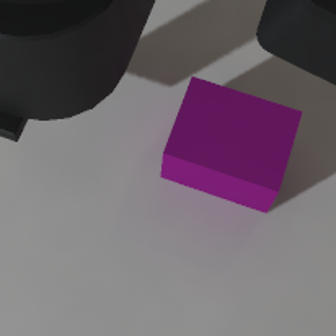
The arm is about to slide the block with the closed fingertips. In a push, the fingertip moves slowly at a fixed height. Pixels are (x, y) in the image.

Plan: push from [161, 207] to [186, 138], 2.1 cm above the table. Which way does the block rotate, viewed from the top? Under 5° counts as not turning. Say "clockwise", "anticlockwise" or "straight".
clockwise
